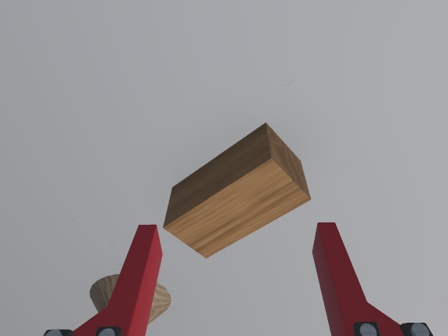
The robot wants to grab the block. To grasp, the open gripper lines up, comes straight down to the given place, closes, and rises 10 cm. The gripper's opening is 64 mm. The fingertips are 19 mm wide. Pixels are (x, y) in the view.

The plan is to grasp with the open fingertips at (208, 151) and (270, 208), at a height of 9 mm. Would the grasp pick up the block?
Yes.
